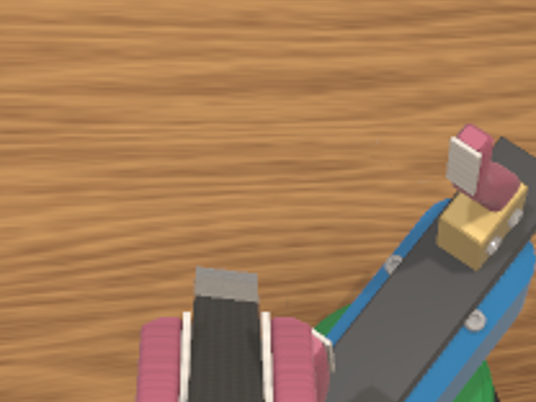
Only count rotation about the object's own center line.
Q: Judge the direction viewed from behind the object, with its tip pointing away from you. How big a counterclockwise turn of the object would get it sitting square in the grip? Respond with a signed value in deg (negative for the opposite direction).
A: 7

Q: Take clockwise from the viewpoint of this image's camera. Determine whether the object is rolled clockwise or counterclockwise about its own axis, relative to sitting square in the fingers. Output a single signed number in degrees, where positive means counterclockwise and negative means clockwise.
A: -7

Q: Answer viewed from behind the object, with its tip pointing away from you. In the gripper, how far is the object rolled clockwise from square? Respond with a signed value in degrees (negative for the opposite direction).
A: 7
